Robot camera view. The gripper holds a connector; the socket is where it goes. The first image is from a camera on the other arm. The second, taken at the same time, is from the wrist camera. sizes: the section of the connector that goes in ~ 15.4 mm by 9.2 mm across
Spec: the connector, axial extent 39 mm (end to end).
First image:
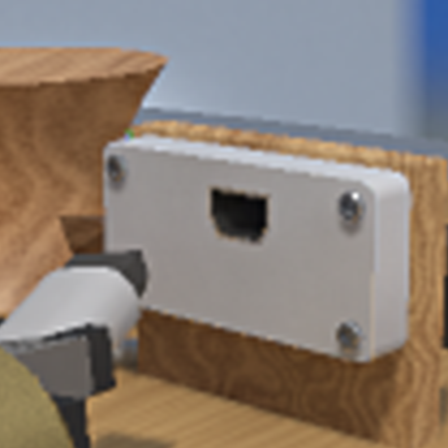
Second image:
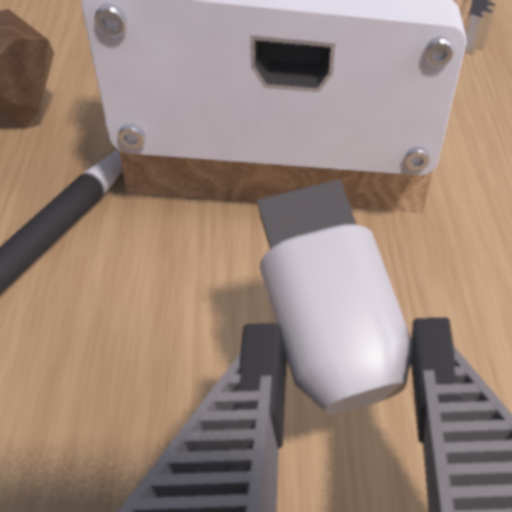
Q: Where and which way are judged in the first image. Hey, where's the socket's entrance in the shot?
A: (238,215)
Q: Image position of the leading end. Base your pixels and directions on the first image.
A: (114,272)
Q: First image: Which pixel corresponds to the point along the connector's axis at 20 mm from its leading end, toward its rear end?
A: (68,325)
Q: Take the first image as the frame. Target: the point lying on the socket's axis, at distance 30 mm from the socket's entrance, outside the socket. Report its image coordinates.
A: (139,240)
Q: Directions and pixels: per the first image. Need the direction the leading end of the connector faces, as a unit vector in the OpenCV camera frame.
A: [0.49, -0.53, 0.70]
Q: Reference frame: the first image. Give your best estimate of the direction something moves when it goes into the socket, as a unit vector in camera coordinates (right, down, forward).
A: [0.77, -0.22, 0.60]
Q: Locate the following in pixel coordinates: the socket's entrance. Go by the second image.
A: (292,65)
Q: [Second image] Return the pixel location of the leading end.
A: (299,202)
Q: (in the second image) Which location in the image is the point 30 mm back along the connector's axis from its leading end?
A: (349,349)
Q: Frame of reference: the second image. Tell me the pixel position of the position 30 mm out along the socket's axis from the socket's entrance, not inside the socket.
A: (287,149)
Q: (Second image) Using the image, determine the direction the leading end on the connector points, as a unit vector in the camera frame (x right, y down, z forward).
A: [-0.31, -0.90, 0.30]
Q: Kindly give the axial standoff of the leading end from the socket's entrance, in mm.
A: 39.7 mm
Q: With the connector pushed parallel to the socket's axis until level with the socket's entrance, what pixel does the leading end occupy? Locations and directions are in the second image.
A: (304,85)
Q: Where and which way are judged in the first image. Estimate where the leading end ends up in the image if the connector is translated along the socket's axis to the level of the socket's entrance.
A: (248,237)
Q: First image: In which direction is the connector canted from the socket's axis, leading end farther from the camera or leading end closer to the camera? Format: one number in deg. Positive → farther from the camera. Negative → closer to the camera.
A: 13
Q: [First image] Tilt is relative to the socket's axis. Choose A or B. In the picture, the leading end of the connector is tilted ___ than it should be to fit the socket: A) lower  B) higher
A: B
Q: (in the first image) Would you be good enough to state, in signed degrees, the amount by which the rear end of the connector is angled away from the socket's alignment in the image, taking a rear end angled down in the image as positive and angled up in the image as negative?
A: +21°
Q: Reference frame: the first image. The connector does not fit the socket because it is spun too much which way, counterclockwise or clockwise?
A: counterclockwise
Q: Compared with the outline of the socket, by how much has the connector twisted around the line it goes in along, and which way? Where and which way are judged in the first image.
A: Anticlockwise, 7°.
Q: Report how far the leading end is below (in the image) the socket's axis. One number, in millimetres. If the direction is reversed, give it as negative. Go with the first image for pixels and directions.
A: 5.0
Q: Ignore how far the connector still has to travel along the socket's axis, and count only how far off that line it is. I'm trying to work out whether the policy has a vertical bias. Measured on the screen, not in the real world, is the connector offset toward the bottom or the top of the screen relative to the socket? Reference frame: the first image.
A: Bottom
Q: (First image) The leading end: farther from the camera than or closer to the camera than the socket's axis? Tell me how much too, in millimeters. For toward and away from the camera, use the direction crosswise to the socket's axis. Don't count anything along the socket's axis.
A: Closer, 1.2 mm
